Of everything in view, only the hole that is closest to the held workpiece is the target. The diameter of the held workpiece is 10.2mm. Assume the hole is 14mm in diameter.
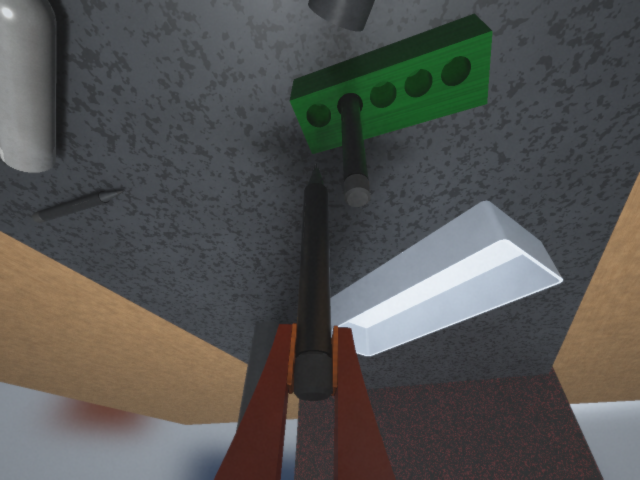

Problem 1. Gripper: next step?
It's lined up and straight, so guide it straight in.
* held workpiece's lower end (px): (316, 164)
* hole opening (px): (318, 115)
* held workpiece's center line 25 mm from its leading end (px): (315, 199)
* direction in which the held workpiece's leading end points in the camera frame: [0.00, -0.75, 0.66]
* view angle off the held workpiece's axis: 34.8 degrees
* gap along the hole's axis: 43.1 mm
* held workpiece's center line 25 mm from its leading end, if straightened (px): (314, 200)
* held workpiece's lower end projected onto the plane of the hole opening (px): (318, 117)
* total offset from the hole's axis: 1.0 mm
